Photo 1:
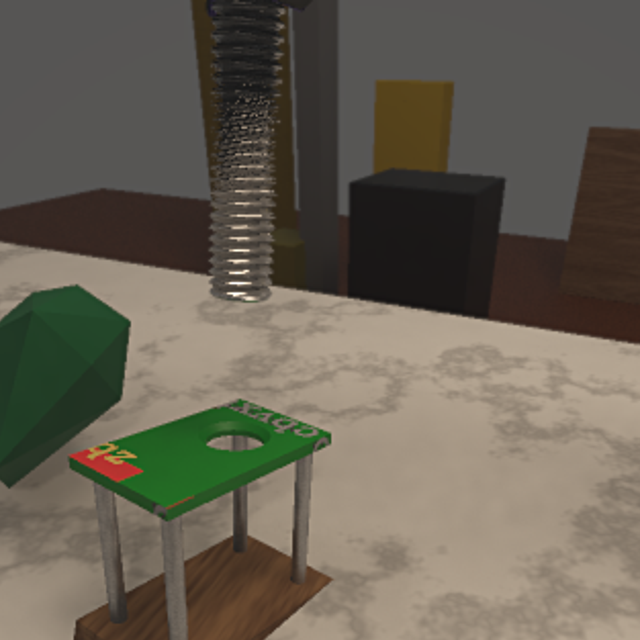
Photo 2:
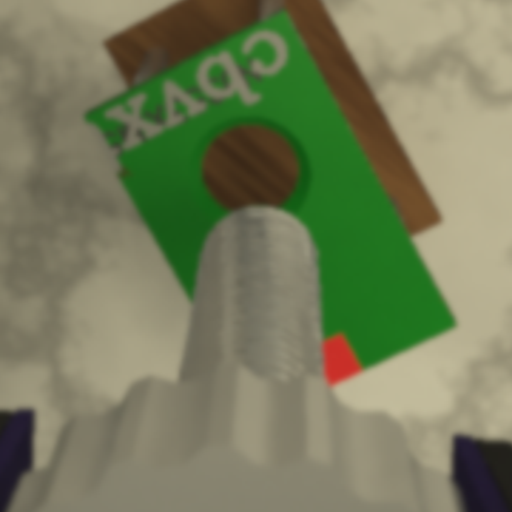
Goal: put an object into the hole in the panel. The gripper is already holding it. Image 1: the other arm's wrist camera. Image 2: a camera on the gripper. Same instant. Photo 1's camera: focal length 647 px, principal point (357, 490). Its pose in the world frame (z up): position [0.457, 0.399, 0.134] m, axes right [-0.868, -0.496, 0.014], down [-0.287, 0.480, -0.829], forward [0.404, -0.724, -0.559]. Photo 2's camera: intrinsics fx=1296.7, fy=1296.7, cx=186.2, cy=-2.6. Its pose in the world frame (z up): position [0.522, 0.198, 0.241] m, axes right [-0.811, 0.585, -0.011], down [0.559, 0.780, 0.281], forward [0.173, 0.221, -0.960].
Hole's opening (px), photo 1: (234, 435)
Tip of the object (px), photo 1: (240, 295)
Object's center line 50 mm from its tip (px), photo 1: (247, 63)
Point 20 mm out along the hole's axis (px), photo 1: (234, 367)
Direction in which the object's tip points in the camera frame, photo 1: [-0.11, 0.88, 0.45]
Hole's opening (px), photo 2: (249, 175)
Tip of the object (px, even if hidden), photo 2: (259, 259)
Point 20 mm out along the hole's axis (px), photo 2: (246, 216)
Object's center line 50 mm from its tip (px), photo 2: (248, 435)
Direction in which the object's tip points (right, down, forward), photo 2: [0.08, -0.14, 0.99]
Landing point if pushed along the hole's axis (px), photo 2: (263, 169)
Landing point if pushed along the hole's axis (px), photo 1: (240, 438)
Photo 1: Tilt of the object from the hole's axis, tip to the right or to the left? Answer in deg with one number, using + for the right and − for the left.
-2
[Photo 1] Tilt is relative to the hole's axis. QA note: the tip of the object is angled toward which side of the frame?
Left
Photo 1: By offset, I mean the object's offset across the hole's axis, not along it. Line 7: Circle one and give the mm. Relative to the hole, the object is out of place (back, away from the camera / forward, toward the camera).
Forward, toward the camera, 2 mm
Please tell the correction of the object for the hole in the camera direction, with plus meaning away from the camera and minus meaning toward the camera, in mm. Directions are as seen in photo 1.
+2 mm
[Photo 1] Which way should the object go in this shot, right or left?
It should go left.
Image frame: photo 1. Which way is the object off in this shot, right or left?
It's off to the right.
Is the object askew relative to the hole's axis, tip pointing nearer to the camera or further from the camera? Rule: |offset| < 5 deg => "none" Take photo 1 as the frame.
none
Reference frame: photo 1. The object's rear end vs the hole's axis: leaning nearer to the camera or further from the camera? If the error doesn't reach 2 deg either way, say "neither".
neither
